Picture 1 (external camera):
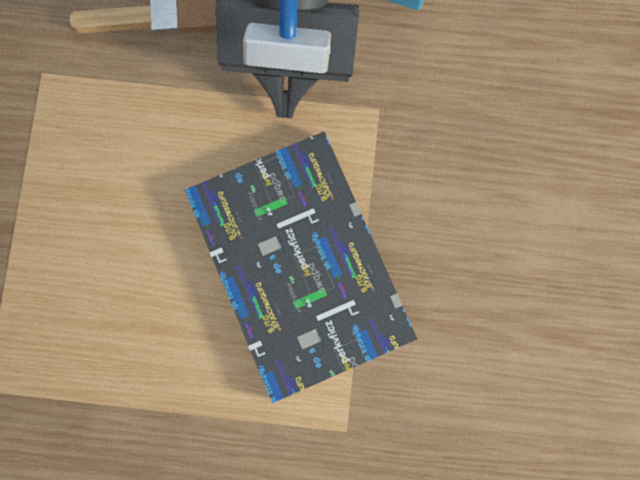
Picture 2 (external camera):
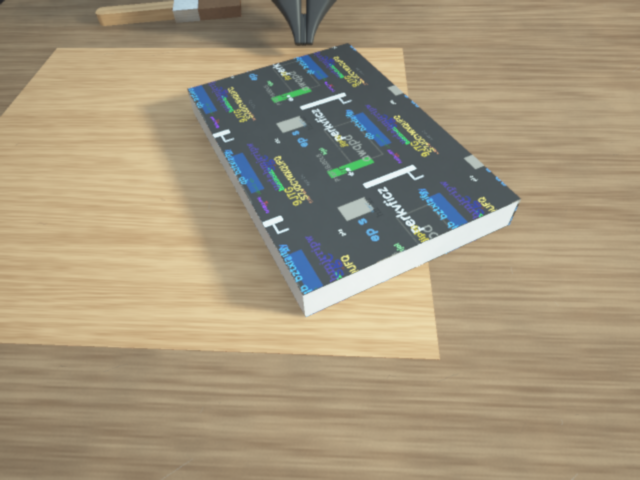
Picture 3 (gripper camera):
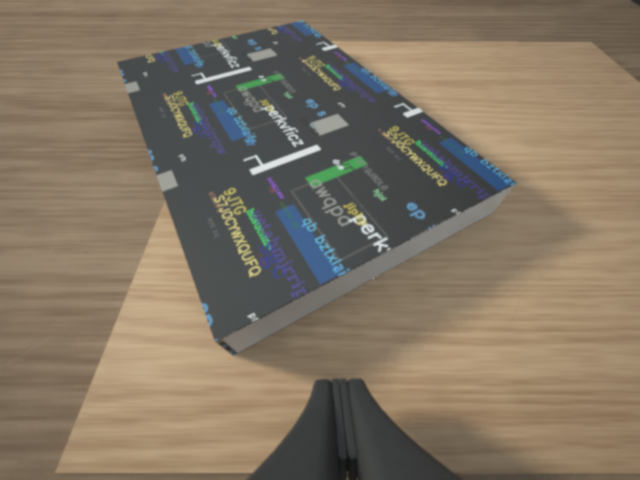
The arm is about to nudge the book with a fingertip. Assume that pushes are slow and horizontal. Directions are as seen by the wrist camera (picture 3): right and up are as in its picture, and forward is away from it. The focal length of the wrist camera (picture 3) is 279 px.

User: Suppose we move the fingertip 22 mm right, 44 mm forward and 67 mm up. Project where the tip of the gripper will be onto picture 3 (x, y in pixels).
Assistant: (378, 203)

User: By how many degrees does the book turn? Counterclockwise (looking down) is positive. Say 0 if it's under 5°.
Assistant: 11

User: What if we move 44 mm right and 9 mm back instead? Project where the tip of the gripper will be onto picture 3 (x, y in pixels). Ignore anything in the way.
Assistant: (489, 404)
